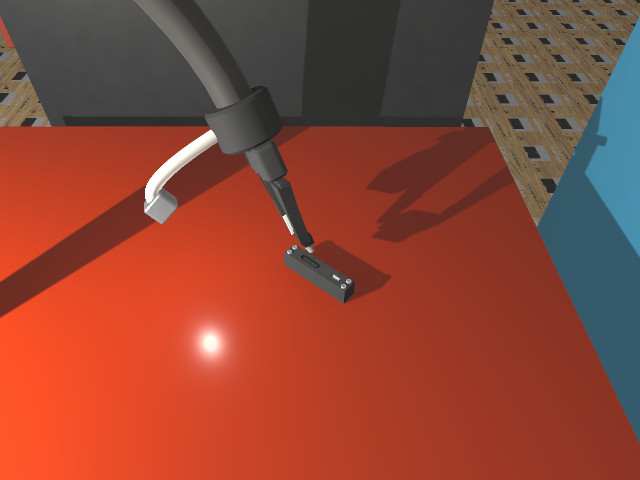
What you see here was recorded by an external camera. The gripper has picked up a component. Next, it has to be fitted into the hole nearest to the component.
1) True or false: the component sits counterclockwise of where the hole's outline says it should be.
False.

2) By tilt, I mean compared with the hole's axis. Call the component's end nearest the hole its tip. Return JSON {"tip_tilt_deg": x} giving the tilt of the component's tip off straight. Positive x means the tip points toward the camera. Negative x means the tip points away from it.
{"tip_tilt_deg": 17}

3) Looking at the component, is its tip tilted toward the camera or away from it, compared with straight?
toward

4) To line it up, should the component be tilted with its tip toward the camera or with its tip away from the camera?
Tilt it 17° with its tip away from the camera.

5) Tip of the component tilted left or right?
Right
